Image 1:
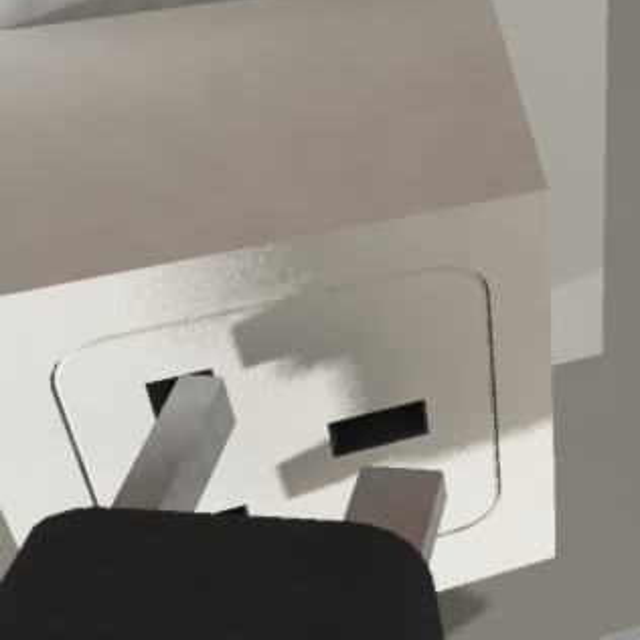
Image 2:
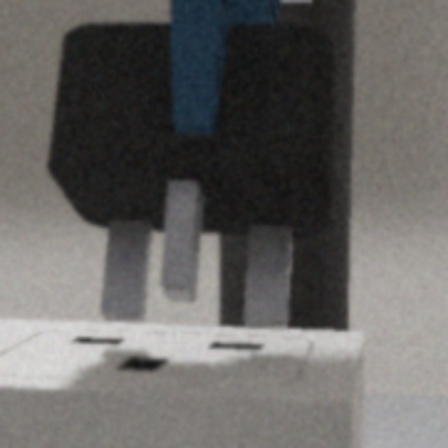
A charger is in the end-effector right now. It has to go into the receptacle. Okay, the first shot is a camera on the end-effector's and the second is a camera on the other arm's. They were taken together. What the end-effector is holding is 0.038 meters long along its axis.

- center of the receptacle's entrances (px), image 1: (304,447)
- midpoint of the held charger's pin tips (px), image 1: (329,473)
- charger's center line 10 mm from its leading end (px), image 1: (291,576)
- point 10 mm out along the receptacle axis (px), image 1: (308,537)
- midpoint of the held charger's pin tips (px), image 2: (185,309)
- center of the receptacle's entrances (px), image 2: (153,354)
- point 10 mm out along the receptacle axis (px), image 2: (154,287)
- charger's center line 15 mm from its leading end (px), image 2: (192,210)
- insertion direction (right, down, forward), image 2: [0.00, 1.00, 0.05]
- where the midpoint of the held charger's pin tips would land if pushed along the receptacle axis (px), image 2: (184,359)
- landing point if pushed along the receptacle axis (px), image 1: (325,409)

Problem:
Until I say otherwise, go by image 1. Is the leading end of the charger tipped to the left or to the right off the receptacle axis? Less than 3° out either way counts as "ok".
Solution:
right

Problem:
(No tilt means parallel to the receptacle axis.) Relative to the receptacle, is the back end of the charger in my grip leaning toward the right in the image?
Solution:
No

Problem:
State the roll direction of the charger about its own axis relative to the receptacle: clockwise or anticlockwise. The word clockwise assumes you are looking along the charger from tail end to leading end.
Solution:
anticlockwise

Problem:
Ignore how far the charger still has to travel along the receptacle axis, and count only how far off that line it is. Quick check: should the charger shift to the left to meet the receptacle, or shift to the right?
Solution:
It should shift to the left.

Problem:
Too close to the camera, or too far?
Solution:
Too close.

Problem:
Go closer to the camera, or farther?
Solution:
Farther.

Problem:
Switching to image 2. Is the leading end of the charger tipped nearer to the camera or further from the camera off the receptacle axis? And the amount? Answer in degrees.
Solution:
21° nearer

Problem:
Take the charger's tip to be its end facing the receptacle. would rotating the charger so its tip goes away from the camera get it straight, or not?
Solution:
yes

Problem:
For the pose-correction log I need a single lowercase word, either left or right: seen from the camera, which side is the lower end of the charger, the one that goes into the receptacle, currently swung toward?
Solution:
left
